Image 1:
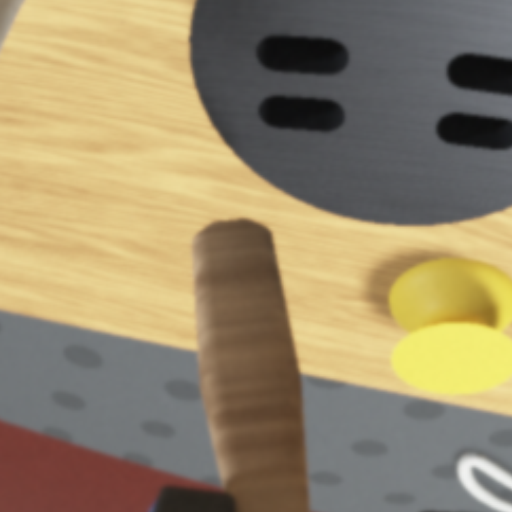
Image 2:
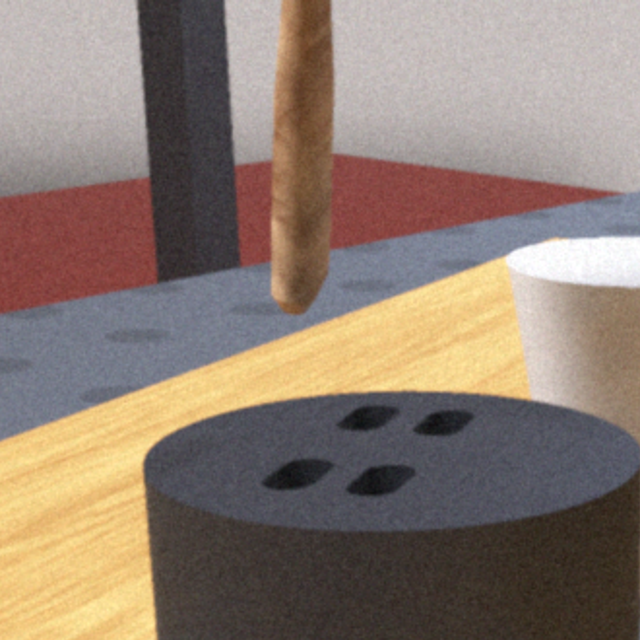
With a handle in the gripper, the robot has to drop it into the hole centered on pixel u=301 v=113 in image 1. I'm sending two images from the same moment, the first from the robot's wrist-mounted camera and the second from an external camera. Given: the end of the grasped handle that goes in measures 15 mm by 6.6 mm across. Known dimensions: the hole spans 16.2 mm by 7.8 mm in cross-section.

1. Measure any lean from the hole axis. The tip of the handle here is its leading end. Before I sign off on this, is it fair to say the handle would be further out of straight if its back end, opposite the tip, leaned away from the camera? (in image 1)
No
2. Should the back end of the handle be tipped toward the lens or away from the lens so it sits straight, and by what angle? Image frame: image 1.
Away from the lens, 13°
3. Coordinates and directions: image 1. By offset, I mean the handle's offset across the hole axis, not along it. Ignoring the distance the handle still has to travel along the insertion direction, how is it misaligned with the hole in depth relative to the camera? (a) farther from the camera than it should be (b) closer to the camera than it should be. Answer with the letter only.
a
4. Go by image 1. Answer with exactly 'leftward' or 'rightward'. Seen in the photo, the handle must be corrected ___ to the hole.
rightward
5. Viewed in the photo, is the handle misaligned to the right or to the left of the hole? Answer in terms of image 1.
Left
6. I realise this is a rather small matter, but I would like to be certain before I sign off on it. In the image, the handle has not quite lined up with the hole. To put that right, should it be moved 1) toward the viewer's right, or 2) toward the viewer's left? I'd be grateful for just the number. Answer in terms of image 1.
1
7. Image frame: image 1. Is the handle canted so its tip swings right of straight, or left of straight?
Left
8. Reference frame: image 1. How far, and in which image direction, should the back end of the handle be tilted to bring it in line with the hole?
13° to the left
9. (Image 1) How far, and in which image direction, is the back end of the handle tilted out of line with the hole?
13° to the right
